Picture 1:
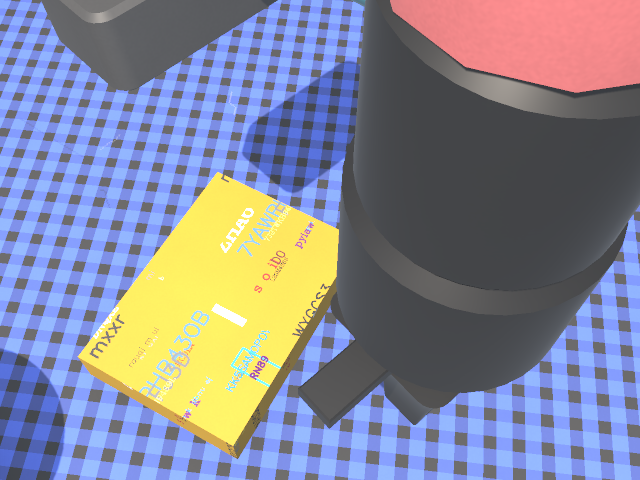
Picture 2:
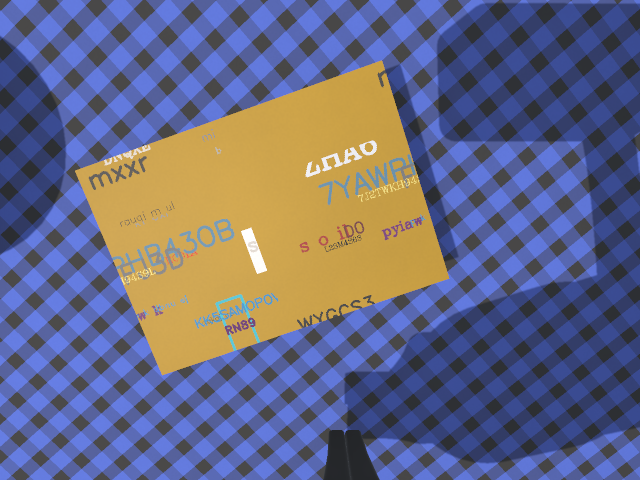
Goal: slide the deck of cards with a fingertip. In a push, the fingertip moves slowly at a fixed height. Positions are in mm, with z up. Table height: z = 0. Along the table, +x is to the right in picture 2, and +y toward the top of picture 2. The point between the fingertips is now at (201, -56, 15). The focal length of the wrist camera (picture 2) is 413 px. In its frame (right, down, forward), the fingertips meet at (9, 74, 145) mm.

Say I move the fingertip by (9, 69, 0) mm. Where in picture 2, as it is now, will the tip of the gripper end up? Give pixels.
(373, 257)

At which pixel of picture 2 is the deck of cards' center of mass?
(269, 222)

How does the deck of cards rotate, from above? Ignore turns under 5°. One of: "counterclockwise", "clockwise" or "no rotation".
counterclockwise
